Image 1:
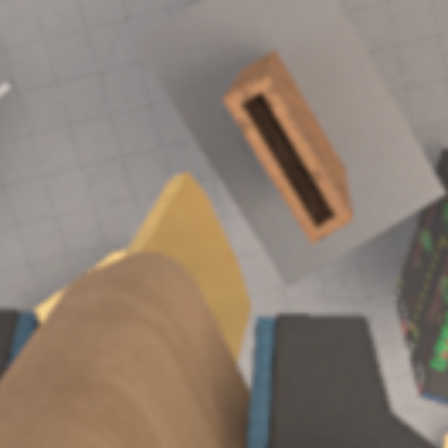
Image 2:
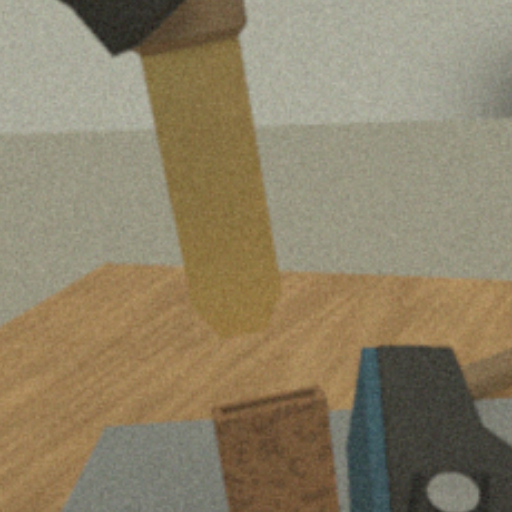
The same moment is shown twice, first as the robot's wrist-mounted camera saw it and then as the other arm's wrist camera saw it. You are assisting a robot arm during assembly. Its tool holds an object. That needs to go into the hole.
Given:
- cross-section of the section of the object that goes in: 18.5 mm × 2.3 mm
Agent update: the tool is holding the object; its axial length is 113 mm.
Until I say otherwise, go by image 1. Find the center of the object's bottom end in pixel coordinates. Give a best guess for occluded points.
(217, 228)
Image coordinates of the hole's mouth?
(289, 161)
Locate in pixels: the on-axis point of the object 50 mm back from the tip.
(172, 346)
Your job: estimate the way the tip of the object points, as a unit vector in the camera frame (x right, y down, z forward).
[0.01, -0.43, 0.90]
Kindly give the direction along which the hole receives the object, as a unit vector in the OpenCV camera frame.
[-0.02, -0.38, 0.92]
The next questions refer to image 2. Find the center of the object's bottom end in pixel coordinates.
(243, 333)
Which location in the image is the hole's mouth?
(268, 401)
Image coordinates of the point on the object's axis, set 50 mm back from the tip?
(196, 81)
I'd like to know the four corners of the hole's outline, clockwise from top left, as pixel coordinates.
(219, 407), (312, 388), (316, 394), (222, 414)
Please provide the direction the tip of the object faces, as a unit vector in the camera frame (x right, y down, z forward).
[0.19, 0.87, 0.46]
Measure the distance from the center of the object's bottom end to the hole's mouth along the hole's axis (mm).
10.7 mm
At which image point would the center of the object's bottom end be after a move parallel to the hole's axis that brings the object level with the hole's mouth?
(250, 380)
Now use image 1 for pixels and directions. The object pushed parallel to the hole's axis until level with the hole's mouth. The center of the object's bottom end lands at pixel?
(222, 214)
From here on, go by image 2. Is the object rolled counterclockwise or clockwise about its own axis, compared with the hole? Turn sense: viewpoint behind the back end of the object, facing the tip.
clockwise
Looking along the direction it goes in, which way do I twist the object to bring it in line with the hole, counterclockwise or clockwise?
Twist it 7° counterclockwise.
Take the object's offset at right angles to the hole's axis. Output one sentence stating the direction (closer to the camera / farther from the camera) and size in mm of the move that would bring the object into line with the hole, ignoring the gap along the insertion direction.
Move it 11.4 mm closer to the camera.
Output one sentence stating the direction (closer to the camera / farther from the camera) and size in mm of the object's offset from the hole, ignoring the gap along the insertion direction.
The object is 11.4 mm farther from the camera.
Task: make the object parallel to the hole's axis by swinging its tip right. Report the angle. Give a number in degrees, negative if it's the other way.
-2
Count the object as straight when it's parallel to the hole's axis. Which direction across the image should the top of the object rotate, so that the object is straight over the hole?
Right
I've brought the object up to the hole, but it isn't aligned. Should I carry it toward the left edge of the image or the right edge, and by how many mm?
The right edge, 2.9 mm
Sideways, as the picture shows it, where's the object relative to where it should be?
Too far left
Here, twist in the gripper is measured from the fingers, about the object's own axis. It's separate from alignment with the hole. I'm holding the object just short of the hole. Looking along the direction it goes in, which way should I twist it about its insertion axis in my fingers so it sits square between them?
Clockwise
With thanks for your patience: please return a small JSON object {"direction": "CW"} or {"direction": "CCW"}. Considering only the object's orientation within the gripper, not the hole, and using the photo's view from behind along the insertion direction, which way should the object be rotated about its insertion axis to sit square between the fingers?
{"direction": "CW"}
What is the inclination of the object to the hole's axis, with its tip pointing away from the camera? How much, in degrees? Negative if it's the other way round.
-3
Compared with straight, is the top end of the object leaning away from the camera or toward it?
Away
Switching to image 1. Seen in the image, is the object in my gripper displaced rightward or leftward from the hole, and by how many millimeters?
Leftward, 9.2 mm
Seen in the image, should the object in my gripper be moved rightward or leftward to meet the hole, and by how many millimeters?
Rightward, 9.2 mm
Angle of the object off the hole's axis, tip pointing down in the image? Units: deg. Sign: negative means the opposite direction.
-3
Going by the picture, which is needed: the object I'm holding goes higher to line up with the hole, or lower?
higher
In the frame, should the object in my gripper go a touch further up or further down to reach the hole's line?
up
